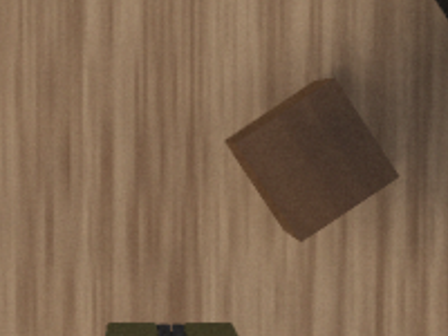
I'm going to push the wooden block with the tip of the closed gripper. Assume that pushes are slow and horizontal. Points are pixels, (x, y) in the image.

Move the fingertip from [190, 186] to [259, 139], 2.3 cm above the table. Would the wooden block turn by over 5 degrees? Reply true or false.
true

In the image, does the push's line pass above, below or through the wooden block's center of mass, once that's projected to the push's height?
Above it

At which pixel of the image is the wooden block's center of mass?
[307, 157]

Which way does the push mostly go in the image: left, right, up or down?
right
